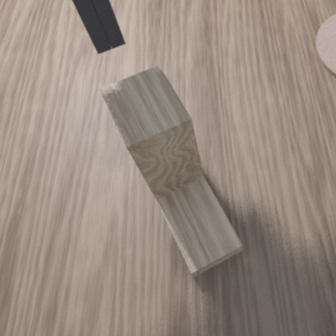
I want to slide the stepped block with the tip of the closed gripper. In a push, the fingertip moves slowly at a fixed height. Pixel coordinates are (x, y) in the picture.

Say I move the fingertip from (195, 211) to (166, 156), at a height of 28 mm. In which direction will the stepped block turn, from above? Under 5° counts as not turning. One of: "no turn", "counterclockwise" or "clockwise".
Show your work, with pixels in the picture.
In the picture, it goes mostly up.
The center of mass is at (166, 156).
The push's line passes through the center of mass.
Pushing up, through the center of mass, slides it with almost no turn.
Answer: no turn
